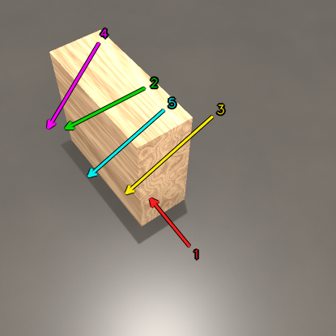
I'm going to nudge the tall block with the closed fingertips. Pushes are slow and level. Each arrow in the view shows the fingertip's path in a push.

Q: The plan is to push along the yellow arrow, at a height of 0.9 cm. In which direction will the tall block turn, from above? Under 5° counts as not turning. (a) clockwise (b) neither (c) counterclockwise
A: a
